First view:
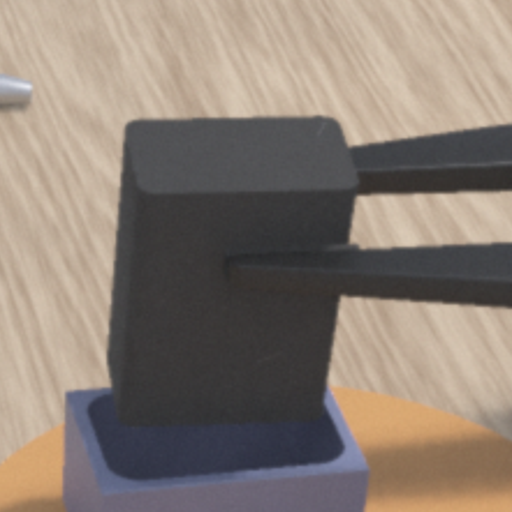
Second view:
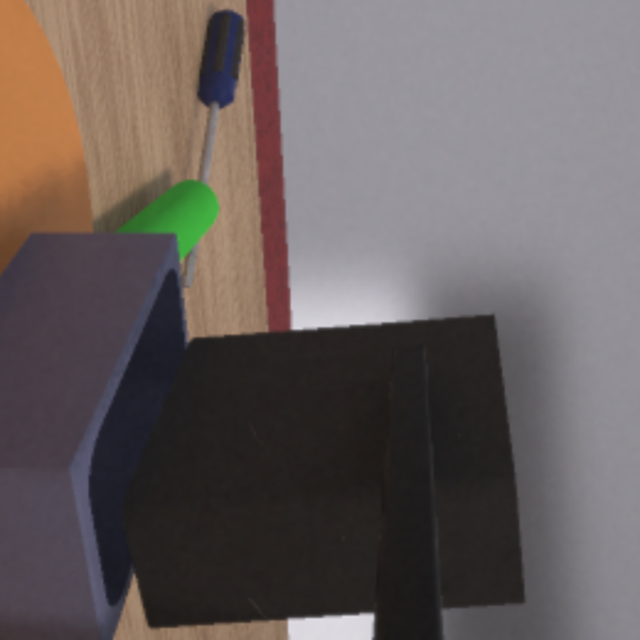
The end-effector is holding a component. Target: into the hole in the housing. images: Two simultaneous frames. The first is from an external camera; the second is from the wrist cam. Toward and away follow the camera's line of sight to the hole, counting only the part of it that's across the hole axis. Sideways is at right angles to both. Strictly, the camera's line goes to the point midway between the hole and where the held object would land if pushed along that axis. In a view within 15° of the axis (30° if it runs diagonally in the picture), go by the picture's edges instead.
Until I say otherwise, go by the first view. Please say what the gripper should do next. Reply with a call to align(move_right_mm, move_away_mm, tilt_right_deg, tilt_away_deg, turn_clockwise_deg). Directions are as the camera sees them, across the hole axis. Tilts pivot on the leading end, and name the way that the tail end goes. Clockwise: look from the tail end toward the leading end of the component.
align(0.8, -7.7, -2, 6, -4)
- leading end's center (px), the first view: (213, 386)
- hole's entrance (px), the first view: (215, 428)
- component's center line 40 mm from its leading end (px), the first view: (235, 194)
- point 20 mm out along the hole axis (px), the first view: (222, 328)
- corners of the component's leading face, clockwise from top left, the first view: (104, 351), (304, 345), (325, 421), (119, 428)
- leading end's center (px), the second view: (174, 467)
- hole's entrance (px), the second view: (147, 419)
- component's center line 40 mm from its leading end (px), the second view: (452, 447)
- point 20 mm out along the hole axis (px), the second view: (288, 419)
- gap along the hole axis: 3 mm
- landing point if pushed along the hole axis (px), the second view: (150, 467)
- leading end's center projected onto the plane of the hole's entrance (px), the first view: (212, 402)

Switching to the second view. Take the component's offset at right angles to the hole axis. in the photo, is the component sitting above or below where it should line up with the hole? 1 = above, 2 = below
2

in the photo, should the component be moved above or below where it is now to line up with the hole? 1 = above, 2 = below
1

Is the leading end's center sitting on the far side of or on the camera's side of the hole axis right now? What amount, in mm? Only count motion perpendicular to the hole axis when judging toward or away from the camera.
far side, 5 mm
